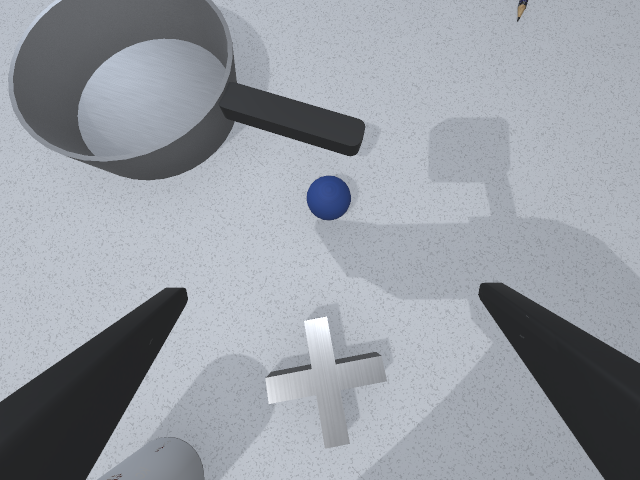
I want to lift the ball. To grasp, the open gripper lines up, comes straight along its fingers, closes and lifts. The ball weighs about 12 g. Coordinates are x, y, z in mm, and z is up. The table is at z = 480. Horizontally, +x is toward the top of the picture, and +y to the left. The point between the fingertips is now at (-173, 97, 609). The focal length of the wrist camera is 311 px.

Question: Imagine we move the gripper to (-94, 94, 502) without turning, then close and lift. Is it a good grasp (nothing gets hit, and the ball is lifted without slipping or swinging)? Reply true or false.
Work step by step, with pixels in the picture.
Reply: Open fingertips: (263, 197) and (401, 194)
Their height above the table: 22 mm
Way in: clear.
The fingers overlap it by 13 mm from their tips.
Width at the pads: 31 mm
Once gripped, the pads press on it about 15° from head-on.
Weight: about 12 g
Center of mass: (328, 198)
The pads can hold that.
Answer: true

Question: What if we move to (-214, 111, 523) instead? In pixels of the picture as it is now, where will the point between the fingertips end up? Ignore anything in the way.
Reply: (305, 373)

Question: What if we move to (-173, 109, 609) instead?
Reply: (298, 291)

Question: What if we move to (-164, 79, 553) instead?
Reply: (363, 283)

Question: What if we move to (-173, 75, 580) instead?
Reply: (380, 296)

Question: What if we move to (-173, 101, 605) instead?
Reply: (321, 292)

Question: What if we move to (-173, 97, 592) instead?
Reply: (331, 294)

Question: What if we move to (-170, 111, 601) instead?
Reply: (295, 286)

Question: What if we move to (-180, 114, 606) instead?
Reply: (285, 313)
